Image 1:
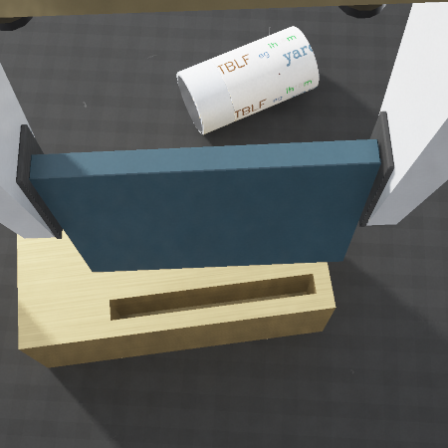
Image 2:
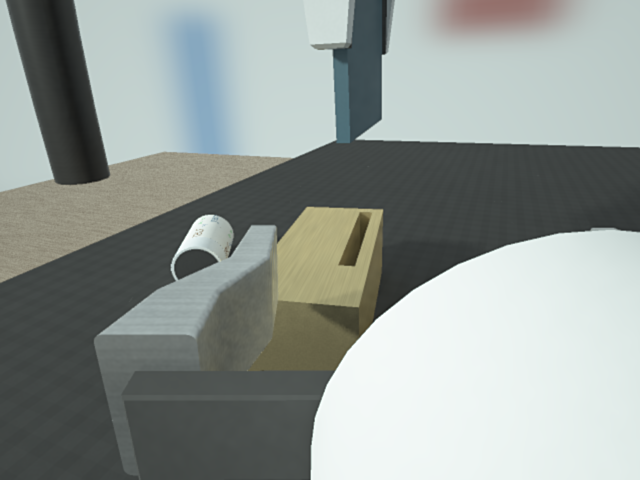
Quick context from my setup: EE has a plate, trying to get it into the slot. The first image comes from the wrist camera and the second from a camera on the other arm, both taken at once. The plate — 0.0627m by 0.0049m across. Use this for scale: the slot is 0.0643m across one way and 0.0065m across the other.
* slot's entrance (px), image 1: (213, 296)
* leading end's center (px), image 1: (217, 257)
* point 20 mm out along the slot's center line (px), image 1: (211, 279)
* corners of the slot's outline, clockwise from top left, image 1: (109, 299), (312, 273), (316, 293), (110, 320)
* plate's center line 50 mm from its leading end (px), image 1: (206, 173)
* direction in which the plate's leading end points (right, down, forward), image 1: [0.02, 0.41, 0.91]
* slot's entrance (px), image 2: (357, 234)
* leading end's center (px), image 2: (362, 129)
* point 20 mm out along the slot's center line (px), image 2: (357, 191)
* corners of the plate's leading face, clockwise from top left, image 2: (336, 143), (371, 120), (381, 119), (350, 143)
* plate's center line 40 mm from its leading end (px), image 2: (360, 19)
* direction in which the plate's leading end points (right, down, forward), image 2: [0.06, 0.92, 0.39]
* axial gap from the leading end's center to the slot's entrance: 45.4 mm
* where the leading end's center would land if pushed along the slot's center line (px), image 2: (362, 233)
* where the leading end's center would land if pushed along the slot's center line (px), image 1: (220, 301)

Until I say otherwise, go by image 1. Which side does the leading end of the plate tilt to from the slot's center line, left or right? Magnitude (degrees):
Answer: right, 1.0°

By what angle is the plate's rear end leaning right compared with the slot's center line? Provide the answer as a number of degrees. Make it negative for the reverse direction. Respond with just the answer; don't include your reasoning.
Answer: -1.0

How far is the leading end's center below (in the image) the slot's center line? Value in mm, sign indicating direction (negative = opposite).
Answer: 1.4

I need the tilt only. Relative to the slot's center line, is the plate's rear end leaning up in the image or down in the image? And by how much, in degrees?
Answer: up, 1.1°

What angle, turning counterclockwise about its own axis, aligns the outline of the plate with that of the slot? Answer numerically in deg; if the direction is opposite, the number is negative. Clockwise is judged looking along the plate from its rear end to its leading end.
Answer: 5.2

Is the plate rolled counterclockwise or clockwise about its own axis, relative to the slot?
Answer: clockwise

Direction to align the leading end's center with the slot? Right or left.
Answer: left

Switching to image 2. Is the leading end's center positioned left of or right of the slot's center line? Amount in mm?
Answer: right, 2.0 mm

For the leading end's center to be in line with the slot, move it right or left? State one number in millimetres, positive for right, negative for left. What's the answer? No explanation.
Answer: -2.0
